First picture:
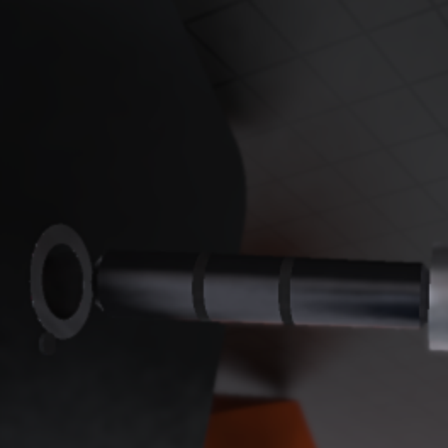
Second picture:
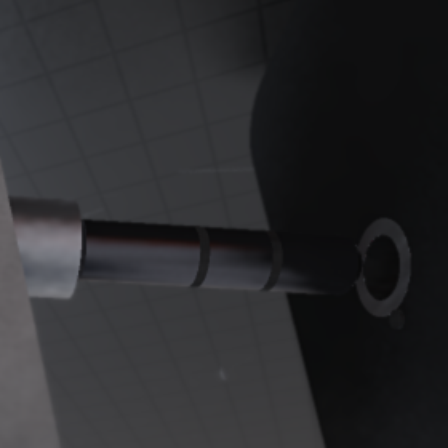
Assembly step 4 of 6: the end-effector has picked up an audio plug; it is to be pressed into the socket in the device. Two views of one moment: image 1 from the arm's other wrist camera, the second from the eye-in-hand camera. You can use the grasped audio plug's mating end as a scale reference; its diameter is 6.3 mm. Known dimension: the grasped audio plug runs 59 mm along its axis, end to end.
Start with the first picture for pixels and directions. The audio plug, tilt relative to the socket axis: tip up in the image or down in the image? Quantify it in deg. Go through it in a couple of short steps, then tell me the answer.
Tip at (102, 282)
20 mm back along its center line: (324, 291)
If it were straight, that would be at (322, 286)
The difference has a component of 5.8 px down in the image
At about 10.73 px/mm, that's 5.8 / 10.73 = 0.5 mm
Its rear end leans asin(0.5 / 20) = 1° that way, so its tip points up in the image
Answer: 1 degree up
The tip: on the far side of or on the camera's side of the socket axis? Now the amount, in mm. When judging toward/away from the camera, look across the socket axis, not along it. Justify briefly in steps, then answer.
The first picture: tip at (102, 282), socket at (63, 281)
The second picture: tip at (350, 265), socket at (381, 267)
Let g be the gap along the axis, d the offset away from the first picture's camera, and s the offset downward in the first picture
s ≈ 0.0 mm
In the first picture it looks 3.1 mm out along the axis: 0.88 g + 0.47 d = 3.1
In the second picture it looks -0.2 mm across the axis (down is positive): -0.9 d + 0.44 s = -0.2
Solving: g = 3.4 mm, d = 0.2 mm
Answer: 0.2 mm to the far side
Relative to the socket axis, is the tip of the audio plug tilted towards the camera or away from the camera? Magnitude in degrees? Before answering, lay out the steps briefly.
Tip at (102, 282)
20 mm back along its center line: (324, 291)
If it were straight, that would be at (322, 286)
The difference has a component of 2.6 px away from the camera
At about 2.5 px/mm, that's 2.6 / 2.5 = 1.0 mm
Its rear end leans asin(1.0 / 20) = 3° that way, so its tip points towards the camera
Answer: 3 degrees towards
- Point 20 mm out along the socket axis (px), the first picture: (284, 285)
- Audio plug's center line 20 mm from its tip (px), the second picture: (165, 254)
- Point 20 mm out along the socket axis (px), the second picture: (194, 263)
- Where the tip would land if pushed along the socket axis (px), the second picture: (381, 266)
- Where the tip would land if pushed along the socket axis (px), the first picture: (64, 281)
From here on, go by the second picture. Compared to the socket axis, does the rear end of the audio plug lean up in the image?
Yes
